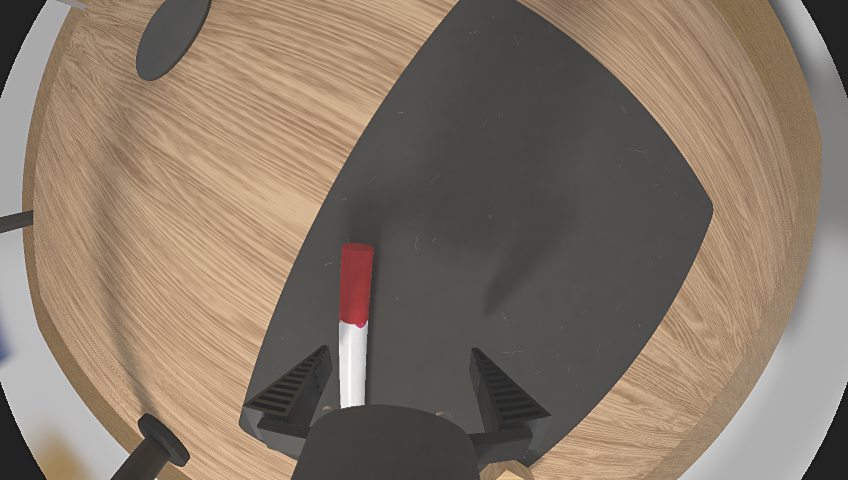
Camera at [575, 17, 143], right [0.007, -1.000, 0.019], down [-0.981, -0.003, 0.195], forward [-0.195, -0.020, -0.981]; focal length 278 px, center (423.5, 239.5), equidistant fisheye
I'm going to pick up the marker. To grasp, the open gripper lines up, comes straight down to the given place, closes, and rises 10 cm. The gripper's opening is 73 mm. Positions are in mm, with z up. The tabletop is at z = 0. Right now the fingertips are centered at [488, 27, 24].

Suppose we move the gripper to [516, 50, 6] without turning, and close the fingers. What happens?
It's held firmly, and lifts cleanly.

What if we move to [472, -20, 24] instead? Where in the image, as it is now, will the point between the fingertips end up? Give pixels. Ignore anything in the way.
[484, 382]

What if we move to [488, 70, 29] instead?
[316, 361]

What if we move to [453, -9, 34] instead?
[465, 417]

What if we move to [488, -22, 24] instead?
[492, 358]
